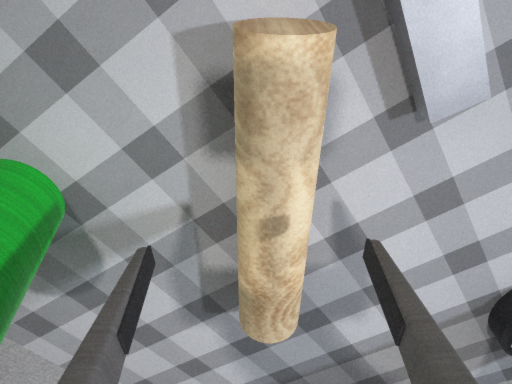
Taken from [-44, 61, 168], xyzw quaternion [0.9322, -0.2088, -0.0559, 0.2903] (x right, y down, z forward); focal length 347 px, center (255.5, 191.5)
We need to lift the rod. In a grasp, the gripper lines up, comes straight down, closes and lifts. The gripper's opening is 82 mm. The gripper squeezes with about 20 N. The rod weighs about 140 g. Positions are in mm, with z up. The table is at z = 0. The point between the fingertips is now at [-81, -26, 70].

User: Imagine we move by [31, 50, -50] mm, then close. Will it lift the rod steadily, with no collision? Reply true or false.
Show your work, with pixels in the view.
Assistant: Open fingertips: [173, 65] and [371, 58]
Their height above the table: 19 mm
Way in: clear.
The fingers overlap it by 21 mm from their tips.
Width at the pads: 40 mm
Once gripped, the pads press on it head-on.
Weight: about 140 g
Center of mass: [274, 210], 77 mm horizontally from the middle of where it's gripped
The pads can hold that.
Answer: true
